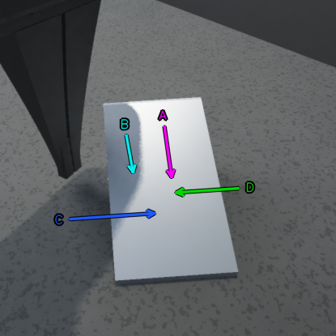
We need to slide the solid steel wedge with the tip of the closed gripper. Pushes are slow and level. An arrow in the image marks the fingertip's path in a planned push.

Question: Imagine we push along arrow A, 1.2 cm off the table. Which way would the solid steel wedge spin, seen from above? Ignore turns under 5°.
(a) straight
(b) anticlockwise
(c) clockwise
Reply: c

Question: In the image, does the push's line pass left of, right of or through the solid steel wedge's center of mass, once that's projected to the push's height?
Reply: Right of it

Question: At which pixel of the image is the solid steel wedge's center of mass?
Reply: [158, 173]

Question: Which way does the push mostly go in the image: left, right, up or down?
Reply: down

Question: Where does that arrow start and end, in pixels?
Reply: From [164, 126] to [171, 176]
